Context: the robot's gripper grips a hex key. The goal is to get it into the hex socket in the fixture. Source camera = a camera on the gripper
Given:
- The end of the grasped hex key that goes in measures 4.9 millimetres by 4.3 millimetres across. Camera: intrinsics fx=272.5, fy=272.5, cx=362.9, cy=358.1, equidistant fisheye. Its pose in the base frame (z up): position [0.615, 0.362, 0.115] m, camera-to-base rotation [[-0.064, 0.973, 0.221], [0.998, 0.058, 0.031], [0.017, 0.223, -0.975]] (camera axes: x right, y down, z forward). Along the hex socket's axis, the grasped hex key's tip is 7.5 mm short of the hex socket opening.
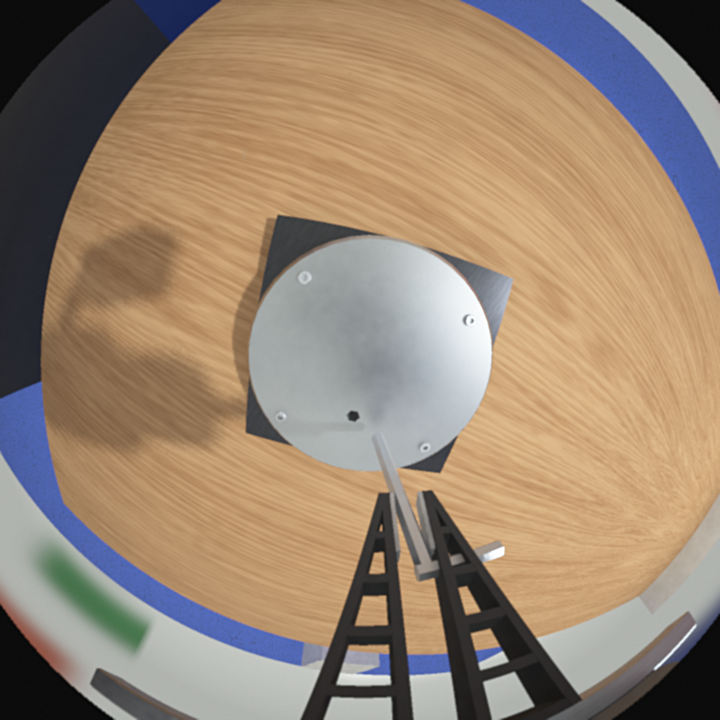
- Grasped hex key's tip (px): (377, 436)
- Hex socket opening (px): (353, 416)
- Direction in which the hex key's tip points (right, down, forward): [-0.16, -0.33, 0.93]
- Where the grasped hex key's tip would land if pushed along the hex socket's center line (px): (376, 427)
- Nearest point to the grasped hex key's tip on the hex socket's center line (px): (352, 425)
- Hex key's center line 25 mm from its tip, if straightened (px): (380, 479)
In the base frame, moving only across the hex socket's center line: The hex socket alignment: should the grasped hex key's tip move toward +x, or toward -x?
-x
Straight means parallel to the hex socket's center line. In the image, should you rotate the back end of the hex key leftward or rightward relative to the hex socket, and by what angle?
Leftward, 9.2°
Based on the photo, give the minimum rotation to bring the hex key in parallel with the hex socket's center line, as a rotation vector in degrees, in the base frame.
[9, -2, -1]
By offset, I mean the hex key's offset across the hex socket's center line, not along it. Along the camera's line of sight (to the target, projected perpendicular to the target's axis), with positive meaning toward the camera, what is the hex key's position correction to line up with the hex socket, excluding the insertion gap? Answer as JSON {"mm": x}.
{"mm": 5.4}
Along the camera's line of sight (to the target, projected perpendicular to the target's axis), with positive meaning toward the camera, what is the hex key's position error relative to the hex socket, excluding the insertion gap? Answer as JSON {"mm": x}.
{"mm": -5.4}
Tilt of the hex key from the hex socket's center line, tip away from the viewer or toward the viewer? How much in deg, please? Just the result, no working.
Toward, 2.7 deg
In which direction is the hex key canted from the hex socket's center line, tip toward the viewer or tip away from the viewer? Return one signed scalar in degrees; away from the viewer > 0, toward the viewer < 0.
-2.7
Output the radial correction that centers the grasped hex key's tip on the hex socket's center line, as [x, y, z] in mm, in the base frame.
[-4.6, -10.0, 0.2]
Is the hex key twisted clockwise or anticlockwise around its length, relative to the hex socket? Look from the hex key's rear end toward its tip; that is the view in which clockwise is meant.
Anticlockwise
